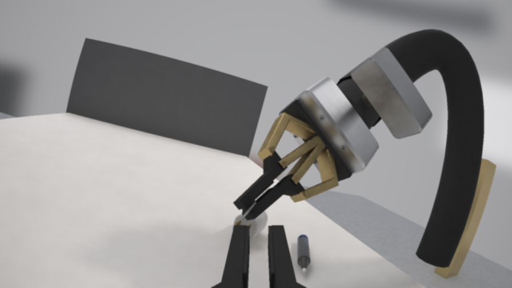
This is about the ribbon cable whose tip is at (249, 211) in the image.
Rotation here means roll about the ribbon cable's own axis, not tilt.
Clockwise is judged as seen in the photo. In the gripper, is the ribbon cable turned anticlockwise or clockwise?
Anticlockwise
